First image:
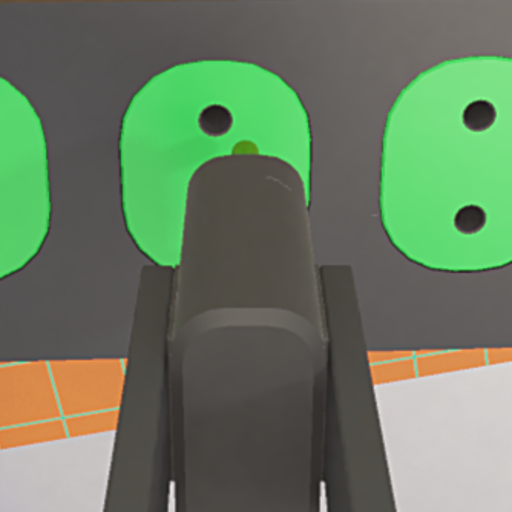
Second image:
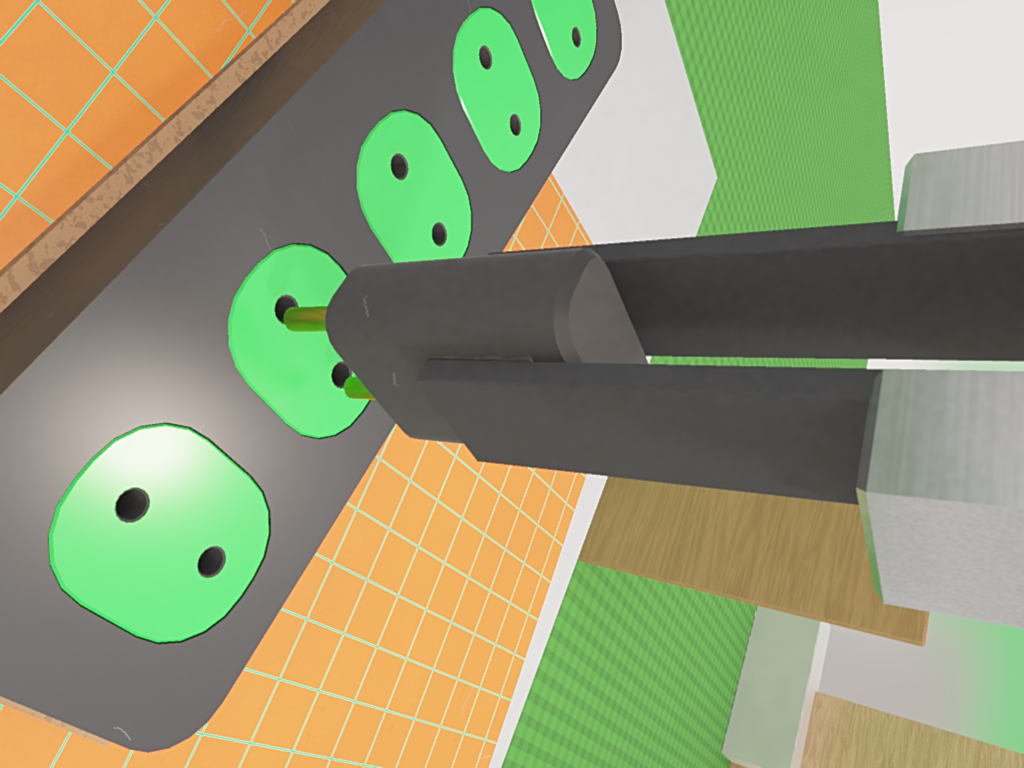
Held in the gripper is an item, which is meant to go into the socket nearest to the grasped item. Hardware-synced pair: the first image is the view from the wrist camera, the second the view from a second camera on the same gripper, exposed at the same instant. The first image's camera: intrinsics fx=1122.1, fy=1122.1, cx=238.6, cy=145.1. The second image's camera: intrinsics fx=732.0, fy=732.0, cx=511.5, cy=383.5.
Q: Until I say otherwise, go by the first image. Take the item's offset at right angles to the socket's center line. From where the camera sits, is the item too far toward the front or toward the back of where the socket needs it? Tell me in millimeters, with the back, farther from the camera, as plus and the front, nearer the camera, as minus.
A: +3 mm

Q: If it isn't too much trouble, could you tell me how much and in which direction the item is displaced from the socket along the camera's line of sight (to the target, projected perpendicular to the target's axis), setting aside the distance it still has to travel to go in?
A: 3 mm away from the camera

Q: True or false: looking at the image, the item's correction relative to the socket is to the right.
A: False

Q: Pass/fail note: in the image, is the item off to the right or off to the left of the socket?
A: Off to the right

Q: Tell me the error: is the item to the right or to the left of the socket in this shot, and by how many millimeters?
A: To the right, 4 millimeters

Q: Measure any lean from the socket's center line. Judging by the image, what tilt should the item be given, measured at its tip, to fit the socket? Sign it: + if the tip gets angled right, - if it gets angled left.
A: -3°
